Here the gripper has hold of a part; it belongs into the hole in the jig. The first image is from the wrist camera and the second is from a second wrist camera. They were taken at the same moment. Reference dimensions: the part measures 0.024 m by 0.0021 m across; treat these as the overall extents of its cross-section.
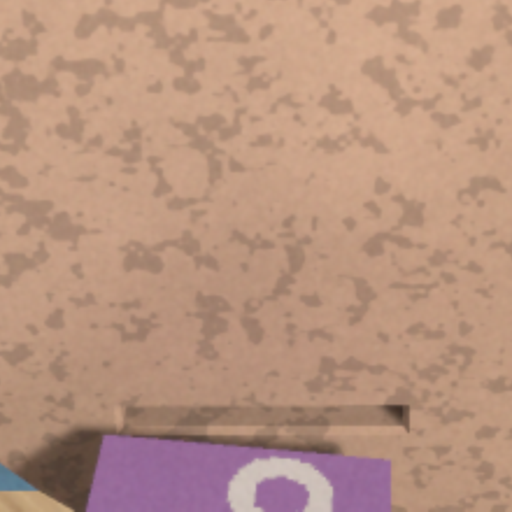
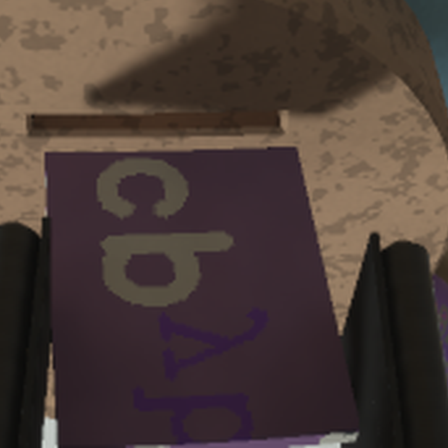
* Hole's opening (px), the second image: [157, 125]
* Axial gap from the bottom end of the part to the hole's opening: 3.9 mm
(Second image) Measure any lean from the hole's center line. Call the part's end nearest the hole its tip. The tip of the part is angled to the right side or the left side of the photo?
It is angled to the left side.
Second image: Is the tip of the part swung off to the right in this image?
No.
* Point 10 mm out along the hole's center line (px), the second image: [160, 204]
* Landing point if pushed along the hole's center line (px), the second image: [169, 126]
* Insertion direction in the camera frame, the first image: [0.05, -0.47, 0.88]
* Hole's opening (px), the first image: [261, 420]
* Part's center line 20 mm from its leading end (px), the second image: [194, 328]
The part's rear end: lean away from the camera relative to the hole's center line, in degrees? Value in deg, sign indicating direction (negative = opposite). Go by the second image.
0
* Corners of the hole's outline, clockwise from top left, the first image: [120, 410], [403, 410], [403, 430], [122, 430]
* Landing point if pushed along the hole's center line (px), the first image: [247, 419]
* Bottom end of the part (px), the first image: [246, 454]
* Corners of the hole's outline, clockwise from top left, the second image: [31, 117], [283, 114], [281, 130], [32, 134]
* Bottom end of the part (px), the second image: [171, 156]
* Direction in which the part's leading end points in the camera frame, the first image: [0.11, -0.47, 0.88]
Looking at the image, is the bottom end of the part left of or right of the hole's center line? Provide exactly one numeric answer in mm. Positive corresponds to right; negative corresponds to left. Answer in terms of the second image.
1.2
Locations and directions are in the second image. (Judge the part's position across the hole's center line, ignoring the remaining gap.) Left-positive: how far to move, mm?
1.2 mm
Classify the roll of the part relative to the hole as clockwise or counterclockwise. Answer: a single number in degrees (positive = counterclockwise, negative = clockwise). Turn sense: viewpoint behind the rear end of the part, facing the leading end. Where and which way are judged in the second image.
-3
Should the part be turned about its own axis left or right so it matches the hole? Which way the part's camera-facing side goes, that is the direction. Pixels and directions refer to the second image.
Left
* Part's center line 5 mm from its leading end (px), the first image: [240, 502]
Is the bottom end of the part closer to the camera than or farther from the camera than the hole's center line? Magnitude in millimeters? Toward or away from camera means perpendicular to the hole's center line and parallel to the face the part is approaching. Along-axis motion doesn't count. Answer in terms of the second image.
0.2 mm farther
